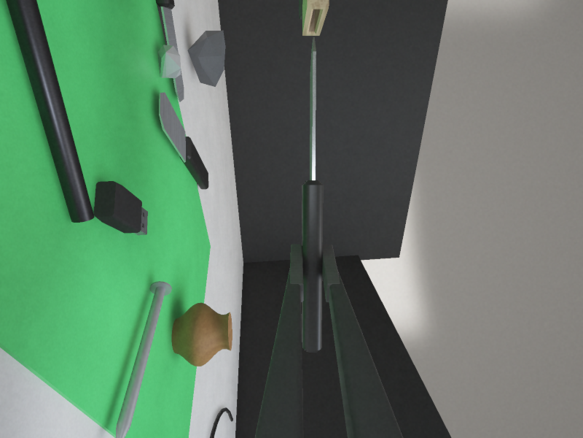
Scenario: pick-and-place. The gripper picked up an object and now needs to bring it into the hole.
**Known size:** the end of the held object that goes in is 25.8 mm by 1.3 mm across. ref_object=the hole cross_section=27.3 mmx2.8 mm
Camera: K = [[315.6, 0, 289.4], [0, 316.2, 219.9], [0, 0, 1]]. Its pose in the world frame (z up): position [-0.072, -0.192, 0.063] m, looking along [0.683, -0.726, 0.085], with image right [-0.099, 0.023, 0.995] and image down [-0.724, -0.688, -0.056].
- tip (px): (312, 44)
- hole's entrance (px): (314, 23)
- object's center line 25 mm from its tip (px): (312, 102)
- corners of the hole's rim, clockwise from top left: (313, 10), (320, 10), (314, 33), (308, 33)
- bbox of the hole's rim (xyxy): [308, 10, 320, 33]
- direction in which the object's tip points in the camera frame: [0.00, -0.99, -0.11]
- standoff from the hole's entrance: 7 mm
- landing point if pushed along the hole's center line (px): (313, 27)
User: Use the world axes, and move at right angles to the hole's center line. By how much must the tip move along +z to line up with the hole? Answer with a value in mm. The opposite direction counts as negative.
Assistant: -1
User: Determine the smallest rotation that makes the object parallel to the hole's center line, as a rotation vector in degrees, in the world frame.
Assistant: [-1, 0, 7]
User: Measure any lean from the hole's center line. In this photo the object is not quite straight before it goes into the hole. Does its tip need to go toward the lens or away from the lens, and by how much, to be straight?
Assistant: Toward the lens, 7°
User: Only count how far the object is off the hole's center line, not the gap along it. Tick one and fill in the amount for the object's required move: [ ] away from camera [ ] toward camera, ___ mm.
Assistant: Toward camera, 5 mm
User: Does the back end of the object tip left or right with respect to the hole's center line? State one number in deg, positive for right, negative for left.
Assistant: +1
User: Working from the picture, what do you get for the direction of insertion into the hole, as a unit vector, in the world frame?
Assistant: [0.54, 0.84, 0.03]
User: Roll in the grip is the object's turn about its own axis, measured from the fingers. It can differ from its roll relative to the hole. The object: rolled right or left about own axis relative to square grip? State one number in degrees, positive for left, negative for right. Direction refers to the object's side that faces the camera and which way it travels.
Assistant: 0
